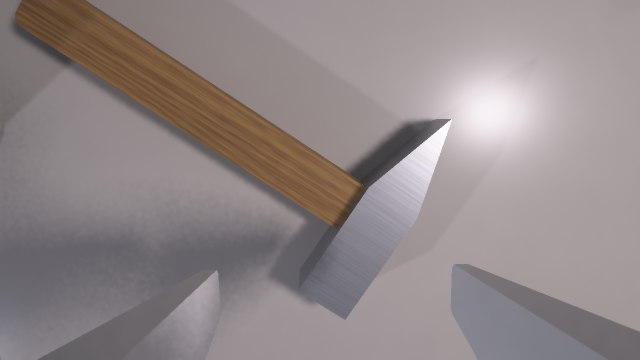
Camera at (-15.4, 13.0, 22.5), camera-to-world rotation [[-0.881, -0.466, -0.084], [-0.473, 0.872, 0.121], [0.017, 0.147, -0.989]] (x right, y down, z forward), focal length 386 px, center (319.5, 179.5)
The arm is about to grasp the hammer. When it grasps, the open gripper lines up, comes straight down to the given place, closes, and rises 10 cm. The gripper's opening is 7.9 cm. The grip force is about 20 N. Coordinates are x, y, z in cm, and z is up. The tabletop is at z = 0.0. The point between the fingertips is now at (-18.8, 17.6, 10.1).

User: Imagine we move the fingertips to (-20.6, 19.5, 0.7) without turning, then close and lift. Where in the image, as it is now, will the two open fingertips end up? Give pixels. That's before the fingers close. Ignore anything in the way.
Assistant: (270, 264) and (404, 261)

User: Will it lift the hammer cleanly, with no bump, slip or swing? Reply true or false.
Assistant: false

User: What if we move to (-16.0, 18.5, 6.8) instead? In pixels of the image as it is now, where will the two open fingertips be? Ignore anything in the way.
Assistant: (168, 247) and (355, 243)

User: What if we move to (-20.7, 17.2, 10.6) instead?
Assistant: (274, 317) and (513, 311)

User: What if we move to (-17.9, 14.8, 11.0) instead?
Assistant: (225, 216) and (484, 210)
